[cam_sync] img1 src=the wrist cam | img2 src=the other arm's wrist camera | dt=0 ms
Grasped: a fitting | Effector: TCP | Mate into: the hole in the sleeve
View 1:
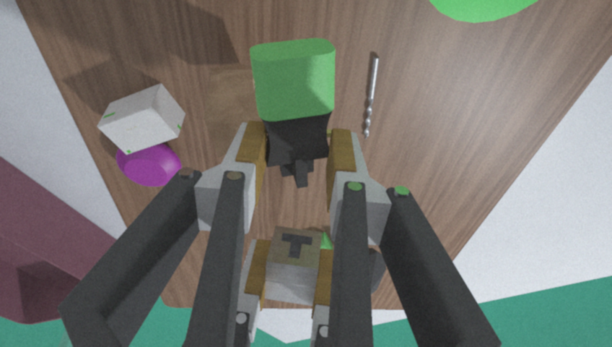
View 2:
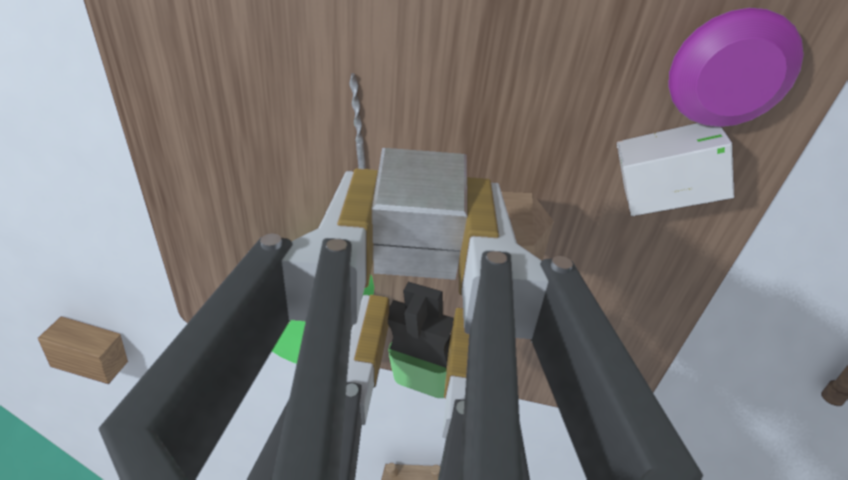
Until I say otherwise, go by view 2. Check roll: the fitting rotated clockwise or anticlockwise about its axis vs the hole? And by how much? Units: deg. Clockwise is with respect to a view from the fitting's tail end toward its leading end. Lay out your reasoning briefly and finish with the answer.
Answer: Across its leading end, its midline runs from (401, 294) to (435, 304)
Matched to the hole, that would run from (399, 299) to (436, 299)
So it's rolled about 19° anticlockwise
Answer: anticlockwise, 19°
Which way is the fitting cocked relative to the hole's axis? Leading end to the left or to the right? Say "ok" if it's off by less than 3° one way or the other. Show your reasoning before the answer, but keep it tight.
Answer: Leading end at (417, 299)
50 mm back along its center line: (424, 366)
If it were straight, that would be at (412, 358)
The difference has a component of 12.5 px to the right
At about 2.17 px/mm, that's 12.5 / 2.17 = 5.8 mm
Its tail end leans asin(5.8 / 50) = 7° that way, so its leading end points to the left
Answer: left
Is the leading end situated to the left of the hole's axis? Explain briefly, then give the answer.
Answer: Leading end at (417, 299), hole at (417, 245)
Gap along the axis ≈ 38.5 mm
Pushed straight in, it lands at (423, 234)
Its miss has a component of 5.8 px to the right
Scale that way ≈ 3.08 px/mm
Offset = 5.8 / 3.08 = 1.9 mm
Answer: no
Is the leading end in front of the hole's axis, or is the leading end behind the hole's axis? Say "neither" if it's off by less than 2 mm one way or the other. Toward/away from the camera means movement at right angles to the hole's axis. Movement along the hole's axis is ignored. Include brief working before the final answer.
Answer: View 2: leading end at (417, 299), hole at (417, 245)
View 1: leading end at (299, 177), hole at (295, 246)
Let g be the gap along the axis, d the offset away from view 2's camera, and s the offset to the right in view 2
s ≈ 1.9 mm
In view 2 it looks 20.9 mm out along the axis: 0.64 g - 0.77 d + 0.01 s = 20.9
In view 1 it looks 29.9 mm out along the axis: 0.69 g + 0.72 d + 0.03 s = 29.9
Solving: g = 38.3 mm, d = 4.7 mm
Answer: behind
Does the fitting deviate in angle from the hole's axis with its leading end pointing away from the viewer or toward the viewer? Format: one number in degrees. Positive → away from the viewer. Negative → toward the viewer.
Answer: 4
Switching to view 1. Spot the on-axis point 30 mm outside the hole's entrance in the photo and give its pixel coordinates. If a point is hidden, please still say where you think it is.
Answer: (300, 199)
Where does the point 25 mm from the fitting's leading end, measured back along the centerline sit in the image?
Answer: (296, 129)
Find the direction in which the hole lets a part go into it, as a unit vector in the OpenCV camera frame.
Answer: [-0.08, 0.82, 0.57]
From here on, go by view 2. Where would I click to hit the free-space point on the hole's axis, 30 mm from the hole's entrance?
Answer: (413, 296)
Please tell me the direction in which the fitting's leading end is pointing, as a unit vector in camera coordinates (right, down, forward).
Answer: [-0.06, -0.70, -0.71]
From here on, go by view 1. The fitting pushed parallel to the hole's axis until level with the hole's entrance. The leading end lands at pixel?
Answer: (293, 238)
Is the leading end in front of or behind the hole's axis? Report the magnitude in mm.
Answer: behind, 4.8 mm
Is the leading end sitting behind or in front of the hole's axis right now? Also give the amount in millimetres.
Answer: behind, 4.8 mm
